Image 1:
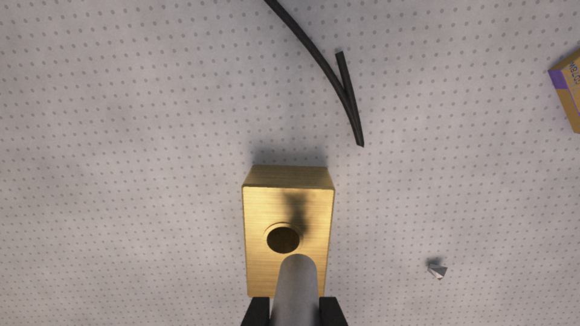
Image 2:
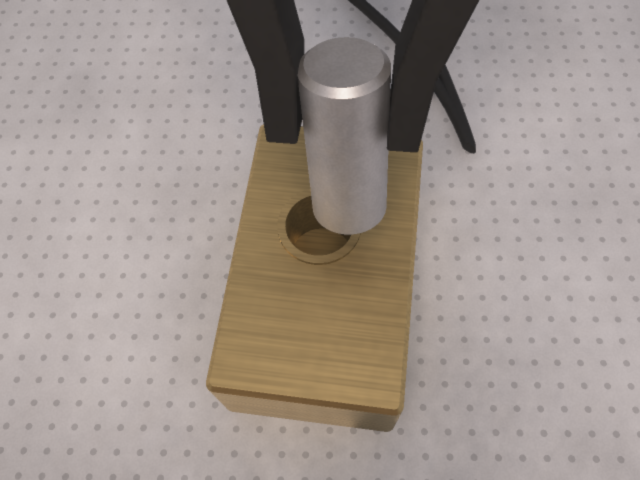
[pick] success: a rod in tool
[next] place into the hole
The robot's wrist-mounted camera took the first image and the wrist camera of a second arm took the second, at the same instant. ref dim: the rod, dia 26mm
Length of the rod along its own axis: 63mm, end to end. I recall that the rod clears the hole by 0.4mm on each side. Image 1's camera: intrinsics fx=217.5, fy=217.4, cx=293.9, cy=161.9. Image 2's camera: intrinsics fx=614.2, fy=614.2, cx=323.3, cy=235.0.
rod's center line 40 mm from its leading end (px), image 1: (295, 316)
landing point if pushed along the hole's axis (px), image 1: (298, 245)
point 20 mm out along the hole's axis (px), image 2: (317, 199)
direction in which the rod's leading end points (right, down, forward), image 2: [0.06, 0.60, 0.80]
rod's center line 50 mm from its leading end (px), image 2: (345, 98)
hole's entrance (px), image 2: (319, 224)

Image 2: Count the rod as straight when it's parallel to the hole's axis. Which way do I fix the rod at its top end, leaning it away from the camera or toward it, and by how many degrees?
Toward the camera, 11.6°

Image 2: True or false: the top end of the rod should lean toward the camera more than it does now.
True

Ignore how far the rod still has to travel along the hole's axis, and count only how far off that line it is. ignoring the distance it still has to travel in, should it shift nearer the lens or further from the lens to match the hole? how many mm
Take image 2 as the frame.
further from the lens, 6.0 mm

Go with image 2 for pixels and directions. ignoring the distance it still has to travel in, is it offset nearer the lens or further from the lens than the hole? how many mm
nearer the lens, 6.0 mm
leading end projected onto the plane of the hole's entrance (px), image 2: (348, 237)
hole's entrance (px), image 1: (283, 240)
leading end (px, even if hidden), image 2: (349, 208)
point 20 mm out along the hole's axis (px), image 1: (281, 259)
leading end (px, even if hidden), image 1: (298, 268)

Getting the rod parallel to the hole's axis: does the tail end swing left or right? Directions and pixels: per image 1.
right

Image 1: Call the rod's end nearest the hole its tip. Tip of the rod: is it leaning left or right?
Right.
